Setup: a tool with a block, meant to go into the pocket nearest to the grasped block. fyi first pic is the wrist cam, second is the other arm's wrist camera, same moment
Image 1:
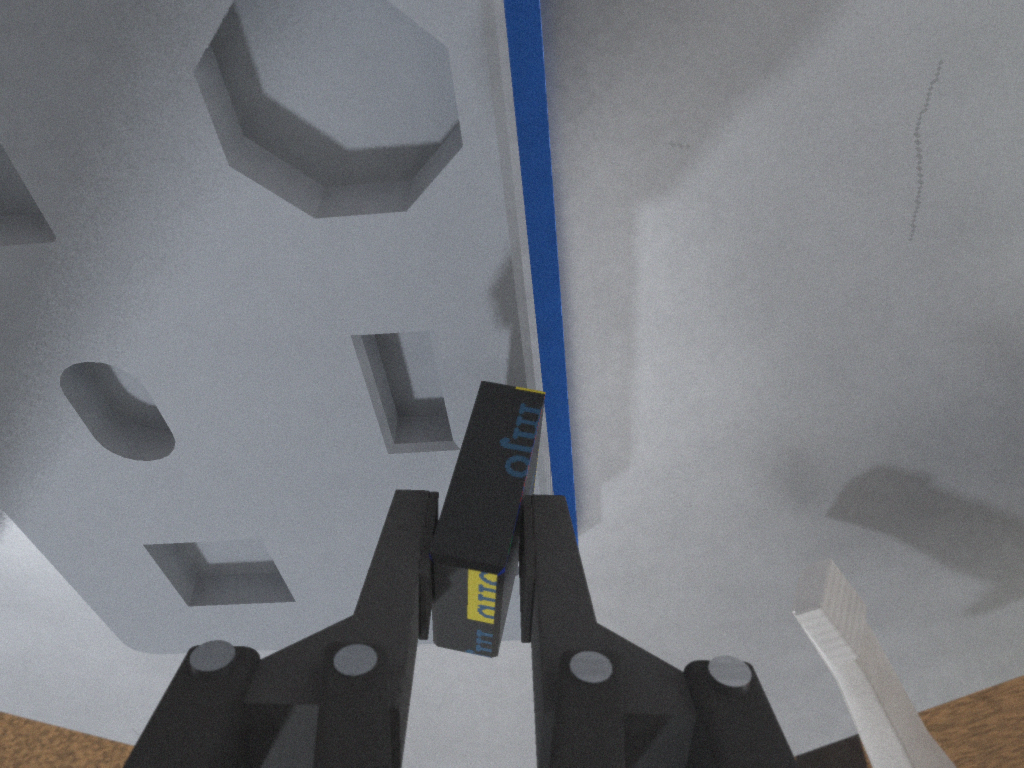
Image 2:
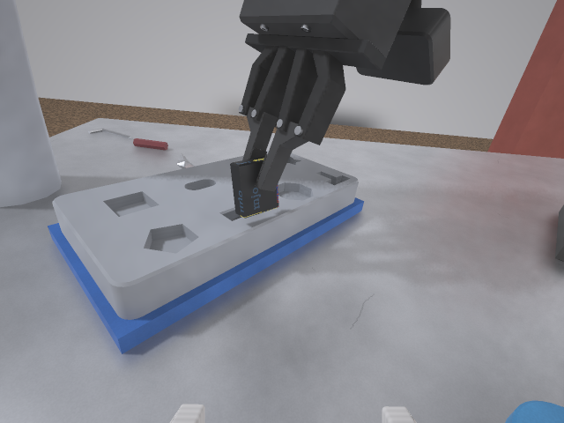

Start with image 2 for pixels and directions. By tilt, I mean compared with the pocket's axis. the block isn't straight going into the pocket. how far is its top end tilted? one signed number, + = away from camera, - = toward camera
+8°
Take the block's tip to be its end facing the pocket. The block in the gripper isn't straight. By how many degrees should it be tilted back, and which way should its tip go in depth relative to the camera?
8°, tip away from the camera
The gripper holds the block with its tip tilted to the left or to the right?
The tip is tilted to the right.
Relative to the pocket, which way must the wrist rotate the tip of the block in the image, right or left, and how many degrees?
Left, 7 degrees
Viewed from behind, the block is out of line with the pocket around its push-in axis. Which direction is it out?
Clockwise
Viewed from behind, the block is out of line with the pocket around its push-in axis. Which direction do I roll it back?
Counterclockwise
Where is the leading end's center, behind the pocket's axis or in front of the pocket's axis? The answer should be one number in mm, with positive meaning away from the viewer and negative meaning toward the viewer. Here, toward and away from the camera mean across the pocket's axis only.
-15
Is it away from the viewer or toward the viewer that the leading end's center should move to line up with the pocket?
away
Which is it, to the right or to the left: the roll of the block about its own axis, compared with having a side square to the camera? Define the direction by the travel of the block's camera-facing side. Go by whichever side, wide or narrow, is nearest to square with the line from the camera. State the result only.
right
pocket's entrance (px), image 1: [409, 396]
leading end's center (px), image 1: [510, 435]
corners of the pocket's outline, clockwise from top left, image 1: [359, 340], [427, 335], [452, 445], [393, 449]
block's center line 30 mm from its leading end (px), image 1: [469, 593]
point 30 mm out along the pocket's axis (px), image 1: [390, 542]
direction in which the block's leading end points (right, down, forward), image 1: [0.19, -0.72, 0.67]
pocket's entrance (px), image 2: [243, 210]
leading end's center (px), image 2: [257, 211]
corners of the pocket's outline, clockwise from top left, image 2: [221, 212], [252, 201], [263, 207], [232, 219]
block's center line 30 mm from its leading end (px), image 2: [254, 165]
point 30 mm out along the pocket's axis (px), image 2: [244, 169]
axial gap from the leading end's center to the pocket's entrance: 8 mm
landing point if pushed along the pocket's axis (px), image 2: [257, 221]
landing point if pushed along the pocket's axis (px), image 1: [510, 401]
